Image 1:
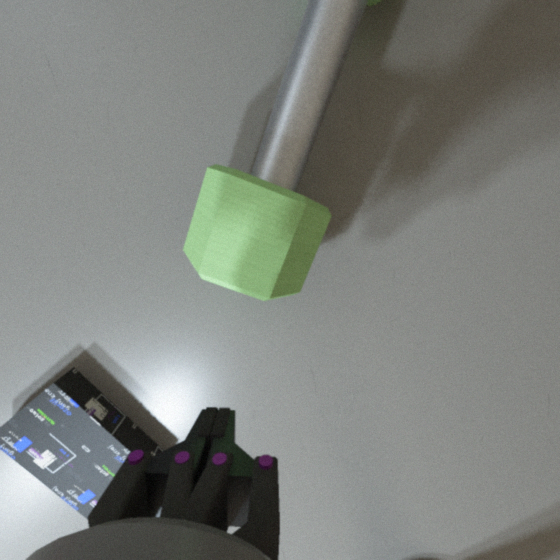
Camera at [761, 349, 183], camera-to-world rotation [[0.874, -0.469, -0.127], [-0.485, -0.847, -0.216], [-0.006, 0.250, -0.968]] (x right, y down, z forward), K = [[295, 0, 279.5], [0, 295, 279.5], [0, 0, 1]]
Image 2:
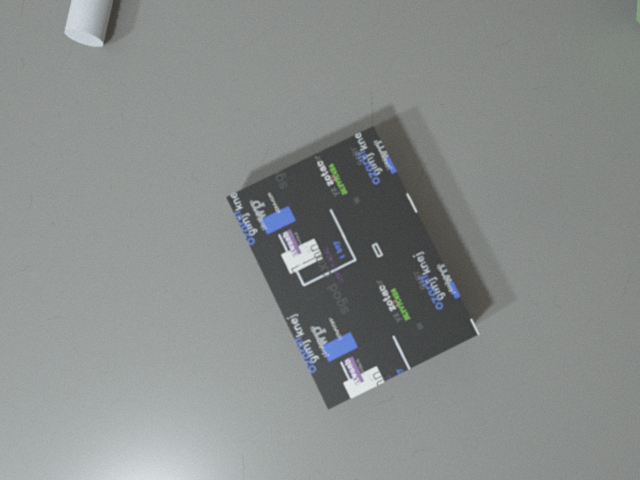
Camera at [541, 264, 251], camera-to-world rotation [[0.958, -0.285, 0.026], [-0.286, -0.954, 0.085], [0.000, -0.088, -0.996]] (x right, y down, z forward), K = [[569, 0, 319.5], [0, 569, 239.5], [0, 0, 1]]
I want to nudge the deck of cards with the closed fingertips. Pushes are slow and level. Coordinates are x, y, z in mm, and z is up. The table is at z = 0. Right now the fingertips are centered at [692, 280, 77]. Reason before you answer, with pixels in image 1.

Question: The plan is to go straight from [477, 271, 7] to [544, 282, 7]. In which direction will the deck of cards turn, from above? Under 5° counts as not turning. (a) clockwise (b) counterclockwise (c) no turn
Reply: Center of mass: [83, 447]
Path: [3, 485] to [62, 439]
Looking along the push, its line passes 13 mm left of the center of mass.
Pushing on the left turns it clockwise.
Answer: a
